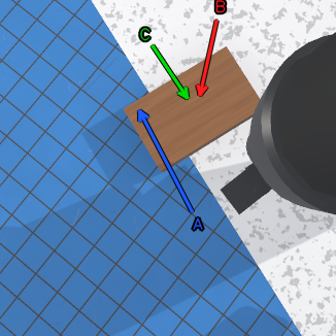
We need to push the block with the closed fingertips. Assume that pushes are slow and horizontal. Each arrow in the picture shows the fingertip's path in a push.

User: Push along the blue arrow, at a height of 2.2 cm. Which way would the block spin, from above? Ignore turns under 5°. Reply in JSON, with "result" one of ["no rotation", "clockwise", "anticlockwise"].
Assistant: {"result": "clockwise"}
